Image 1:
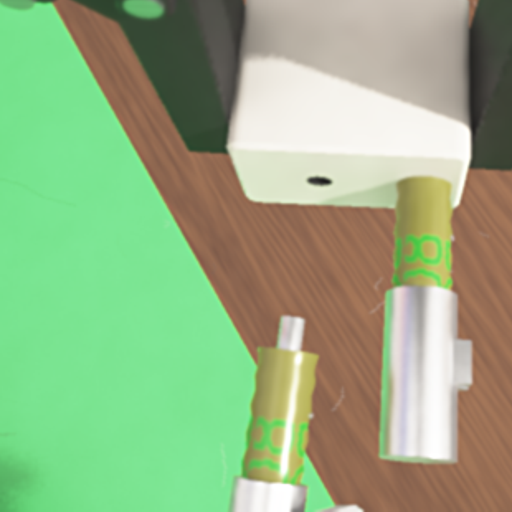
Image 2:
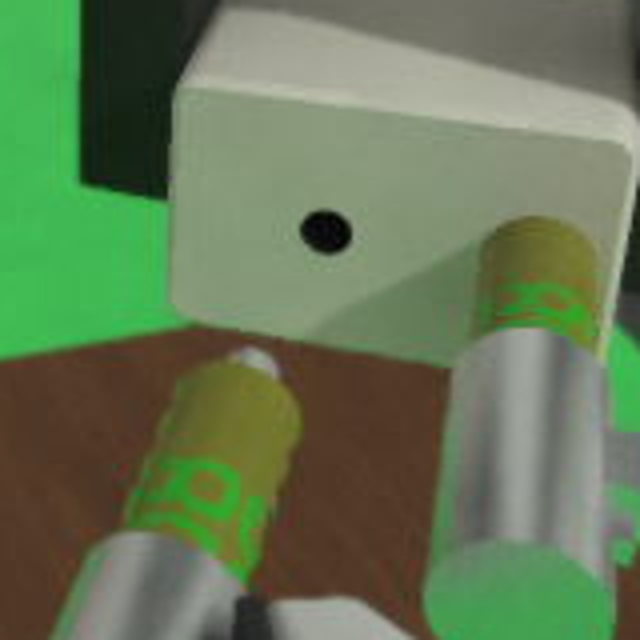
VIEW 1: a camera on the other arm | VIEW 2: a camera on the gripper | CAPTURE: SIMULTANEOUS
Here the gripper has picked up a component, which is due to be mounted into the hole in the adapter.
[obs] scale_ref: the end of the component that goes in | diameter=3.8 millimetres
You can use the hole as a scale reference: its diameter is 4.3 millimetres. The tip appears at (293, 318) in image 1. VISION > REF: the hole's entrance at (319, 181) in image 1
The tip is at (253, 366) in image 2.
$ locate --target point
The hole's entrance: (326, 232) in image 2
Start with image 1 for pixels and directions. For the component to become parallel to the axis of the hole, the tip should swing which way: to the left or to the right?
left

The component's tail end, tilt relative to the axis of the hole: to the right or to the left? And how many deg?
3° left

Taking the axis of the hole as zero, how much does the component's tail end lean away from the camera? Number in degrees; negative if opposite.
+7

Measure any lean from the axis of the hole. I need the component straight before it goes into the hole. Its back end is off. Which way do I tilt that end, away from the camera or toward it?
Toward the camera.

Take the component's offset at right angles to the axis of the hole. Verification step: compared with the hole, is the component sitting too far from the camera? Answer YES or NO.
NO

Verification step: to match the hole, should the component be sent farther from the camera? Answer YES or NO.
YES

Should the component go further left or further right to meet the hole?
right

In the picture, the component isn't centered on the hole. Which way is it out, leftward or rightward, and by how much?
Leftward, 3 mm

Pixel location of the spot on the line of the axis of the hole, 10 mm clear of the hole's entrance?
(315, 237)

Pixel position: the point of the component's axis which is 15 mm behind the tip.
(279, 417)

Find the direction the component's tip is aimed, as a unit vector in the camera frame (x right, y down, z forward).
[0.13, -0.94, 0.32]

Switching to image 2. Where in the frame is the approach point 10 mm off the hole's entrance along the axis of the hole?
(309, 292)

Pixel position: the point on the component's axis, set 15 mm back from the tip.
(202, 502)

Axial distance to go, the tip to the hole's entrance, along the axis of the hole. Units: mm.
24 mm

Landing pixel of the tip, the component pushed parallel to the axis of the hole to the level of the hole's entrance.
(299, 215)

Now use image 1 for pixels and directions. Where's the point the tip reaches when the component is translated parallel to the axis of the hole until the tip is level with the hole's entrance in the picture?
(304, 177)
